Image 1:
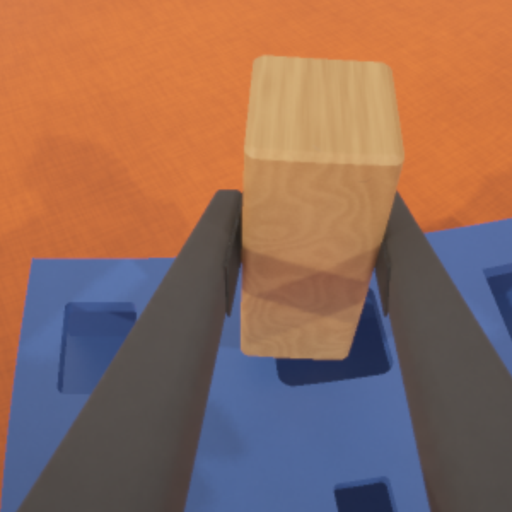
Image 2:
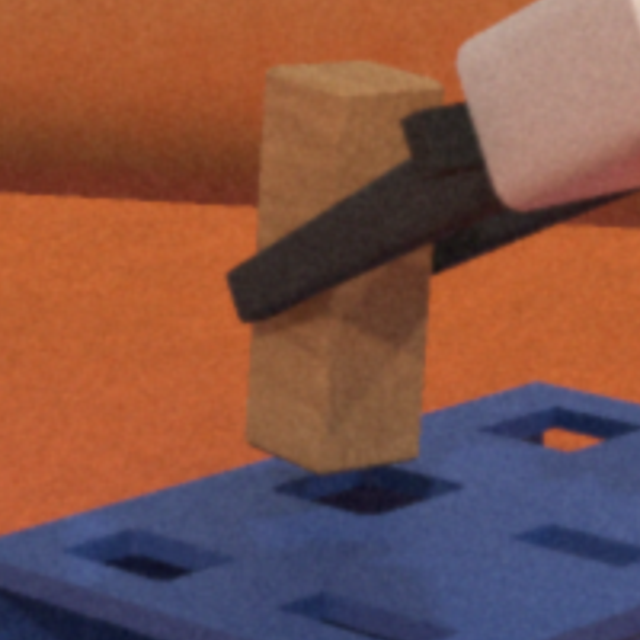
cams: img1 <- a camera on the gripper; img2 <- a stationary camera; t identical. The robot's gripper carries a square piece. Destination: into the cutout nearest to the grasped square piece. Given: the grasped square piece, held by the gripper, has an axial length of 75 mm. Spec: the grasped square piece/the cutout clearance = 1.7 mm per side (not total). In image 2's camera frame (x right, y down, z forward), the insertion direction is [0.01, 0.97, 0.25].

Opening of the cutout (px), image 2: [367, 487]
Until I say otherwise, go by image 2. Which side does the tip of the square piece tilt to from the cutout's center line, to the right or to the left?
Left
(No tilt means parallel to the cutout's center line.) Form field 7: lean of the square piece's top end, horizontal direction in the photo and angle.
Right, 4°
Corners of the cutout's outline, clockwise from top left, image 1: [266, 294], [371, 283], [396, 372], [279, 387]
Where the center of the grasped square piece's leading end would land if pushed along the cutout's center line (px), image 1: [294, 332]
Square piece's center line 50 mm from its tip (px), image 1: [312, 194]
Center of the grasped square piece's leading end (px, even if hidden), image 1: [294, 315]
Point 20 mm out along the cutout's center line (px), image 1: [333, 293]
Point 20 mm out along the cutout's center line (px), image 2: [367, 389]
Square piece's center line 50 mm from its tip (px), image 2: [347, 203]
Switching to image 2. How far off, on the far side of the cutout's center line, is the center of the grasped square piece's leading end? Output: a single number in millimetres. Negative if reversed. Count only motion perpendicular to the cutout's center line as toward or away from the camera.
-5.0
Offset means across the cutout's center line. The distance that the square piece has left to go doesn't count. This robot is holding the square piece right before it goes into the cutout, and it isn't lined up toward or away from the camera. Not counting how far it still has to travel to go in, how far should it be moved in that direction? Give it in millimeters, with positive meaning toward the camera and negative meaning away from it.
-5.0 mm
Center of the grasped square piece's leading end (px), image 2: [331, 453]
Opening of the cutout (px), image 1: [328, 333]
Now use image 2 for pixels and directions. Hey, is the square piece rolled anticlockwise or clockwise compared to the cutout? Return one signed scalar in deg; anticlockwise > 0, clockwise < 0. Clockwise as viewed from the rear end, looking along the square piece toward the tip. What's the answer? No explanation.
-9
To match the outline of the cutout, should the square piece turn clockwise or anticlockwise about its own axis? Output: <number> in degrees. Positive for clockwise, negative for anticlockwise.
-9
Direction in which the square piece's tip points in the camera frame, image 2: [-0.06, 0.96, 0.26]
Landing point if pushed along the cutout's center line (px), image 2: [331, 495]
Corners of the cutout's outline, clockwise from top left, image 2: [264, 489], [365, 459], [471, 486], [370, 518]
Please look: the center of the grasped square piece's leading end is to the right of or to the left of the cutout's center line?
Left
